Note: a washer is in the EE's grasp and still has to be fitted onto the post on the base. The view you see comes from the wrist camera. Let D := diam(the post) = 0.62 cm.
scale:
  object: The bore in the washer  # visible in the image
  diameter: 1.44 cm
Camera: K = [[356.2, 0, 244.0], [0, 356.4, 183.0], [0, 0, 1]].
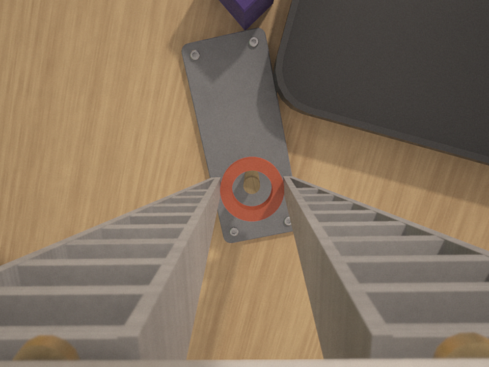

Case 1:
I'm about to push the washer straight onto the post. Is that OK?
No. Tilt the washer's tail end 2.7° toward the top of the picture, pivoting on its leading end. Then guide it straight on.
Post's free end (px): (251, 185)
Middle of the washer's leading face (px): (251, 187)
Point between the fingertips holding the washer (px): (251, 183)
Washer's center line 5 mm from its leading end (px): (252, 190)
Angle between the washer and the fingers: 3.2°
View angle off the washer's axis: 13.1°
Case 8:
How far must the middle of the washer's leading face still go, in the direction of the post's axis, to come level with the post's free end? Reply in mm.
Can't tell exactly from nearly end-on: about 0 to 12 mm. A look from the side would settle it.
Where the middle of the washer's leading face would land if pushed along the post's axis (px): (251, 186)
